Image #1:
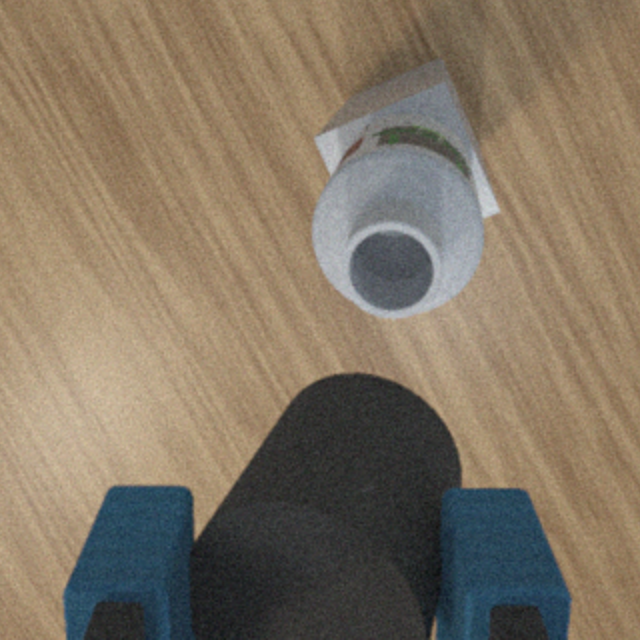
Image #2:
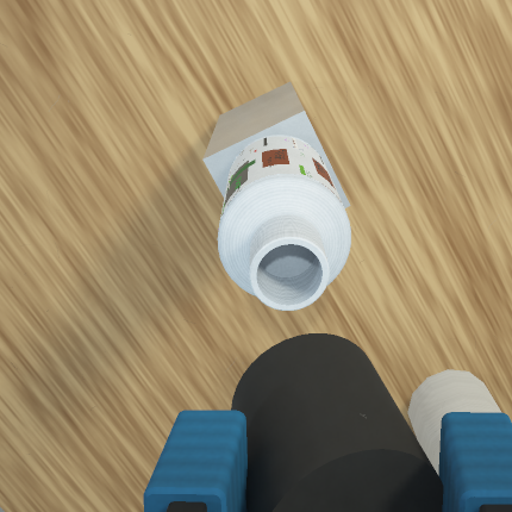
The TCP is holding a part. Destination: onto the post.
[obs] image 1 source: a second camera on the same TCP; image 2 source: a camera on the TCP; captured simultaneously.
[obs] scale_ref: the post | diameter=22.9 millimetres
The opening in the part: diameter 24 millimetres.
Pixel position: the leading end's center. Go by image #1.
[366, 460]

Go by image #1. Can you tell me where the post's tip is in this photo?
[390, 270]

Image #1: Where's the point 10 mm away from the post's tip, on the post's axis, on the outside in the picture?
[388, 287]

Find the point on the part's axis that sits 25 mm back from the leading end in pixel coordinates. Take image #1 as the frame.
[311, 589]

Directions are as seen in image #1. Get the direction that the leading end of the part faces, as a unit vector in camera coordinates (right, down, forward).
[0.30, -0.19, 0.94]

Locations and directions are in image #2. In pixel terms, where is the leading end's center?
[306, 399]

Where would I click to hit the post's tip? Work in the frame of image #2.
[289, 275]

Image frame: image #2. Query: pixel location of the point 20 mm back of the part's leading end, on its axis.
[337, 484]

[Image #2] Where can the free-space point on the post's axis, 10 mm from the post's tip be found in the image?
[291, 291]

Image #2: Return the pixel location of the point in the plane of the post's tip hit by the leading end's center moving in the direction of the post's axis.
[288, 259]

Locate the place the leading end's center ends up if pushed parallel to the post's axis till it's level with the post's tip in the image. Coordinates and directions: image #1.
[391, 291]

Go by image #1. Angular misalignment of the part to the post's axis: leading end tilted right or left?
Right

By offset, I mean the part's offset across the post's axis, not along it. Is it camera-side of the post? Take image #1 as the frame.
No.

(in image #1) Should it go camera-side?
Yes.

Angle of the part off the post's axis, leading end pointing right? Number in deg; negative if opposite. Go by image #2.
-9

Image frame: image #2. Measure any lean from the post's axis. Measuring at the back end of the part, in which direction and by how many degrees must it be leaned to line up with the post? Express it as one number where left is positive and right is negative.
+9°
